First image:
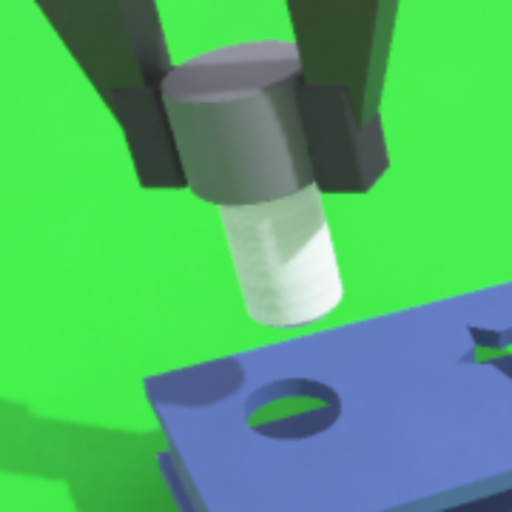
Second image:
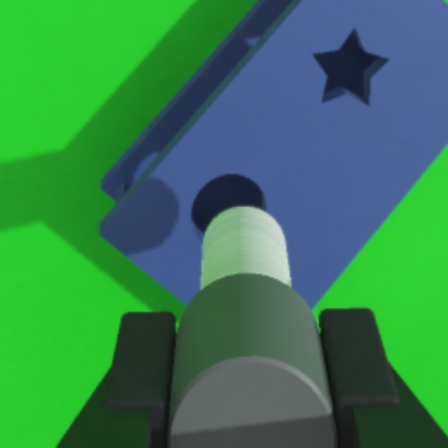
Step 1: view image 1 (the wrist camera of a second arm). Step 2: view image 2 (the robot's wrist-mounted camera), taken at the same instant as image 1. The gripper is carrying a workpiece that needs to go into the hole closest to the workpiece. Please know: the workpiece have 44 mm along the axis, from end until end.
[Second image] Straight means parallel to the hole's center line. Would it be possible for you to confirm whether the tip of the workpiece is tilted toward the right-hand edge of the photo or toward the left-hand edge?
It is tilted toward the right-hand edge.

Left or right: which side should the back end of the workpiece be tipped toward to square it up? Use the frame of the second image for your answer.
Right

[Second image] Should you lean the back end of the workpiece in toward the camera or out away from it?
away

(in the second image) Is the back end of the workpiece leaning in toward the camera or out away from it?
toward

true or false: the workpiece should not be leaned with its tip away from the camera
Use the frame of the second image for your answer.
true

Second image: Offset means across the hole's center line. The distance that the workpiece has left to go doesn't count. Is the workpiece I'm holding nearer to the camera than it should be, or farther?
It's nearer than it should be.

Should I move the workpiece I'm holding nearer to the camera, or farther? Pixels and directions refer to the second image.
I should move it farther.
